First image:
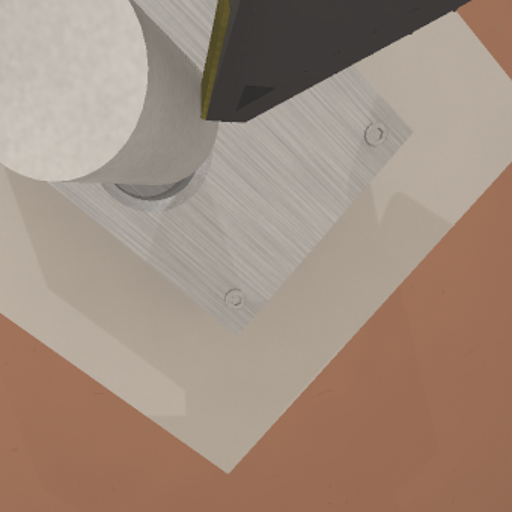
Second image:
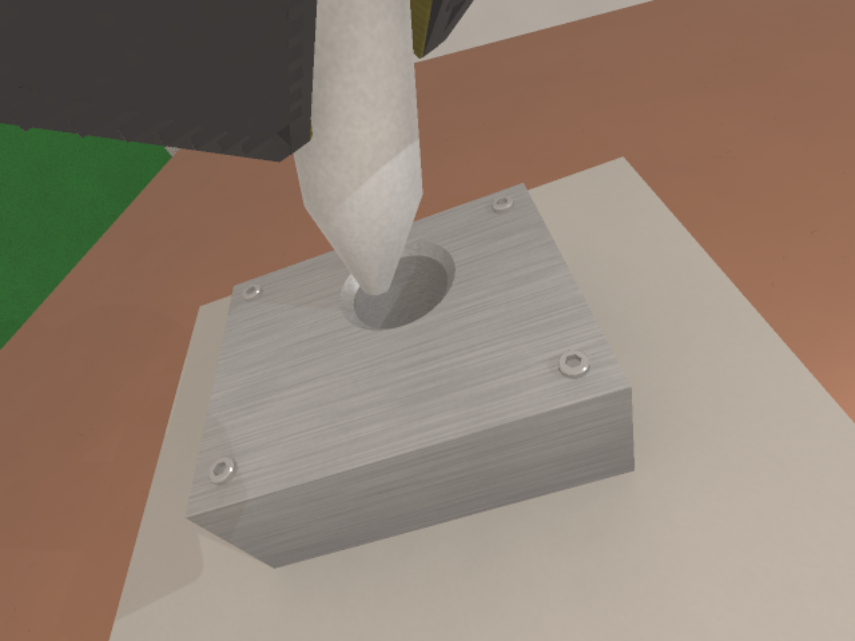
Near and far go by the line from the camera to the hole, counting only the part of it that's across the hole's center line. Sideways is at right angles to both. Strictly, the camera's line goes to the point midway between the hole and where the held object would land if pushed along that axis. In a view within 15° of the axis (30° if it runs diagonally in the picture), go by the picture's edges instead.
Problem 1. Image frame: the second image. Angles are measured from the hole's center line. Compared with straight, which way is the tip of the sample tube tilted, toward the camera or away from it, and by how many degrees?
Toward the camera, 8°

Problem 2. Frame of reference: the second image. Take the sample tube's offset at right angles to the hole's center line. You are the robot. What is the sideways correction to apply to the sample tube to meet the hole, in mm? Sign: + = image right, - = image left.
+3.5 mm

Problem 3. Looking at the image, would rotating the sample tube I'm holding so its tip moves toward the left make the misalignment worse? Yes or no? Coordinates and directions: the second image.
Yes

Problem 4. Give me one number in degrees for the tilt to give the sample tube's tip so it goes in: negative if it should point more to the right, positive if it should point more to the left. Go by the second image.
-18°

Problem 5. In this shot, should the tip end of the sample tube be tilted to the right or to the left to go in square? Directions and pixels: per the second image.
It should be tilted to the right.

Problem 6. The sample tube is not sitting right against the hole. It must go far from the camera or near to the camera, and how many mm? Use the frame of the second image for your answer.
Far from the camera, by 4.6 mm.

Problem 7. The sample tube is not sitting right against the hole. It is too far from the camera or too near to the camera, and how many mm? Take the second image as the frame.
Too near to the camera, by 4.6 mm.

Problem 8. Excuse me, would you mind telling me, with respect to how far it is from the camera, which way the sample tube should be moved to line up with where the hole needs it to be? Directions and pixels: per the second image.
Farther from the camera
